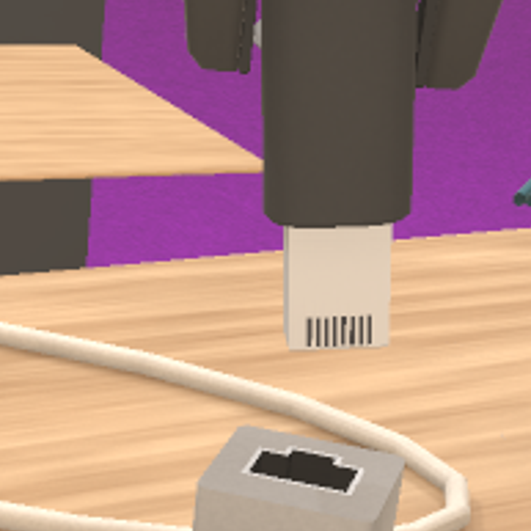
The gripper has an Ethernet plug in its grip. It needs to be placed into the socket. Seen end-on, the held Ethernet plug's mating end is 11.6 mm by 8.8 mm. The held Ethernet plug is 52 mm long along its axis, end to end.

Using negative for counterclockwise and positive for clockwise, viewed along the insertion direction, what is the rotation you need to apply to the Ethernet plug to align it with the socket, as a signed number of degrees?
+20°

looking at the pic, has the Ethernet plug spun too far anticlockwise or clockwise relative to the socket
anticlockwise

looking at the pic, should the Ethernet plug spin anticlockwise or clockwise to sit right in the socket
clockwise

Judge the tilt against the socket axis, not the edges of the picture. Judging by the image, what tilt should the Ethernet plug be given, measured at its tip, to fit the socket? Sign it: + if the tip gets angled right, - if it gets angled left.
-7°

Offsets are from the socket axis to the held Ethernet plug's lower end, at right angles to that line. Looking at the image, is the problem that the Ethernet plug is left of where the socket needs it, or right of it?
It's right of it.
